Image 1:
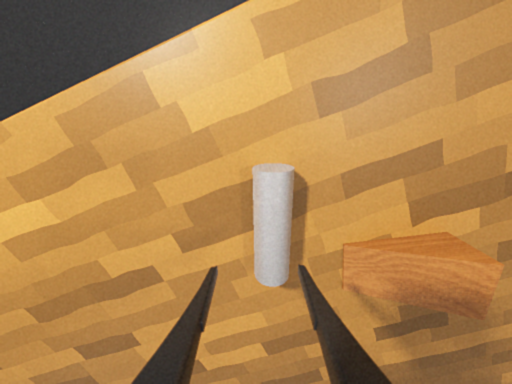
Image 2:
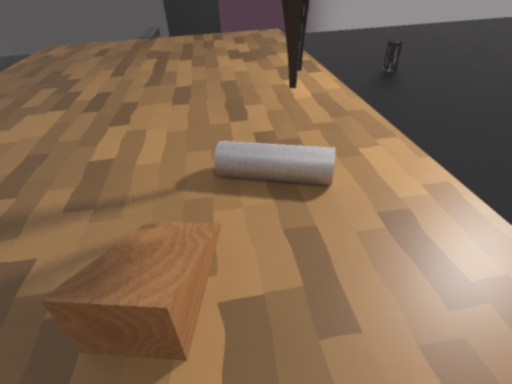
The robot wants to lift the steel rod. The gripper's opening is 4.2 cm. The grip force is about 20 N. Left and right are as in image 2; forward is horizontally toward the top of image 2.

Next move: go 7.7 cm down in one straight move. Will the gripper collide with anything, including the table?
Yes.
